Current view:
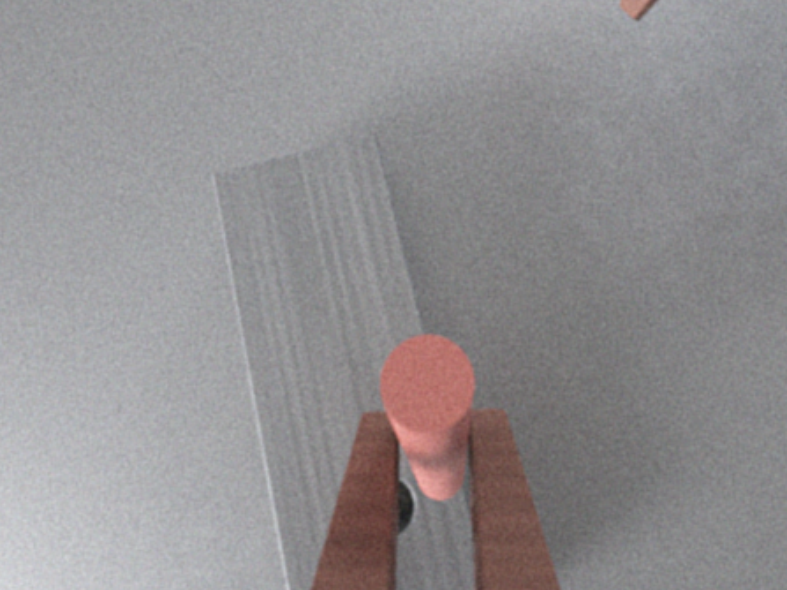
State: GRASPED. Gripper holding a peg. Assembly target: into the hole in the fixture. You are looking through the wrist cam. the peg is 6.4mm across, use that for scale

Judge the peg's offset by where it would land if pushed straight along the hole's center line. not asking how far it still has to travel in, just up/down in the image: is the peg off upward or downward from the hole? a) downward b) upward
b

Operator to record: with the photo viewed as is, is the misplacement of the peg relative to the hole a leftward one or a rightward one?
Rightward

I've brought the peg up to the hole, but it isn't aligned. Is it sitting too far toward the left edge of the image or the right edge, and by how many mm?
The right edge, 7.7 mm

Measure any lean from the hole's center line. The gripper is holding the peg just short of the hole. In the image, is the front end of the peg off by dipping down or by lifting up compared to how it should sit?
down

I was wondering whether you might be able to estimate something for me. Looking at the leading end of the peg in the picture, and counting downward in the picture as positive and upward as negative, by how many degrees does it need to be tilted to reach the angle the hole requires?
-12°

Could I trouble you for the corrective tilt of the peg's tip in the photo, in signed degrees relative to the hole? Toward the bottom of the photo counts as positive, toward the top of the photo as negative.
-12°
